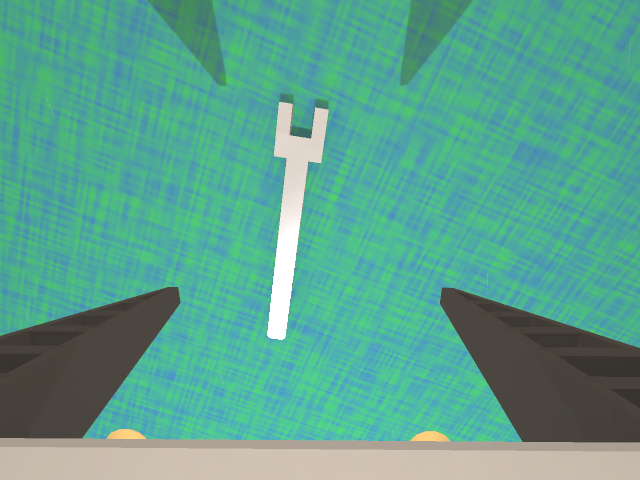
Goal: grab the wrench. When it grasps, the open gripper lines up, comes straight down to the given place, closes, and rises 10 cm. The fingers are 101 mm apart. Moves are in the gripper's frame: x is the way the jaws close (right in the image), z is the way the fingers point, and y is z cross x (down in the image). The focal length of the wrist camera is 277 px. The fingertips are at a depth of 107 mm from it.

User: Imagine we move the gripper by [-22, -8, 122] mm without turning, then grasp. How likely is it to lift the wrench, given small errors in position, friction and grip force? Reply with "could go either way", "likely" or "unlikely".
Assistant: likely
